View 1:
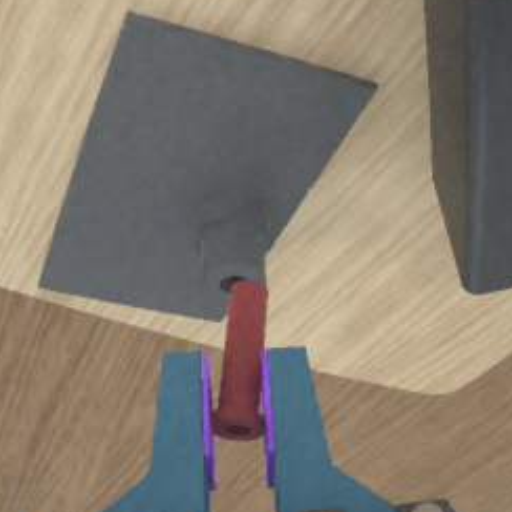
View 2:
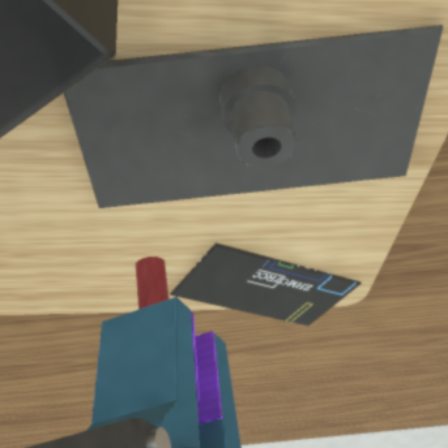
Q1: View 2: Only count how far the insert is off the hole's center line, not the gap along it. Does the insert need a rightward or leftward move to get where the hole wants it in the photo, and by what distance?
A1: Rightward, 30 mm

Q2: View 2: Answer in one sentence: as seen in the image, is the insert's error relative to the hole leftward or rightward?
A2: Its error is leftward.

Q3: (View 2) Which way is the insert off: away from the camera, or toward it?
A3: away

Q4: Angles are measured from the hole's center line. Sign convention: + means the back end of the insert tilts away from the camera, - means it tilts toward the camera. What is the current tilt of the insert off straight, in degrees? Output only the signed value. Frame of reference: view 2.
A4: +7
